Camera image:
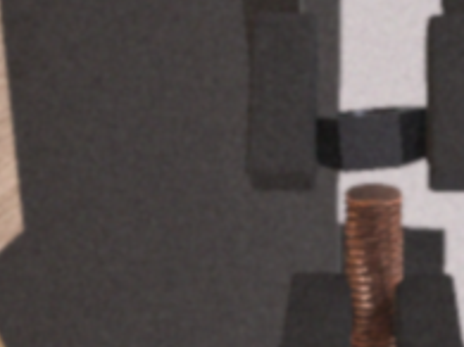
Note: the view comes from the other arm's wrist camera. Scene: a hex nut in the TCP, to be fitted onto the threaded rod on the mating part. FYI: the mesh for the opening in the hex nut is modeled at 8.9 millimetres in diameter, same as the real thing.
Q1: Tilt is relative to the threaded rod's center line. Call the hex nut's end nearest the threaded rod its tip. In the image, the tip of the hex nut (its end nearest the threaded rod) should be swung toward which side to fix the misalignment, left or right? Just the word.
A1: left

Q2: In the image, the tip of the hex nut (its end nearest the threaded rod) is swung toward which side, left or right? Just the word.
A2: right

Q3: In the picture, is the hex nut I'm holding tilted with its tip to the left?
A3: No

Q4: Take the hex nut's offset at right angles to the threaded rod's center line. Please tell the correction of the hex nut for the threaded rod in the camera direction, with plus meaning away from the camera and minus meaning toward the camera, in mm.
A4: -2 mm

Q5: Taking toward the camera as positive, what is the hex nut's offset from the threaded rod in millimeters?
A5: -2 mm

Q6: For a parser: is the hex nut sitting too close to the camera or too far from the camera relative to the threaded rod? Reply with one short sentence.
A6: It is too far from the camera.

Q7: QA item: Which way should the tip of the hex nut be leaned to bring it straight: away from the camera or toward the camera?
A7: The tip should be leaned 10° away from the camera.

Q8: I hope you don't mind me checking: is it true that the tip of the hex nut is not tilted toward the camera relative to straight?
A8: No

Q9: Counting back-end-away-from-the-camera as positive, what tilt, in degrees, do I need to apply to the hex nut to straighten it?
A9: -10 degrees
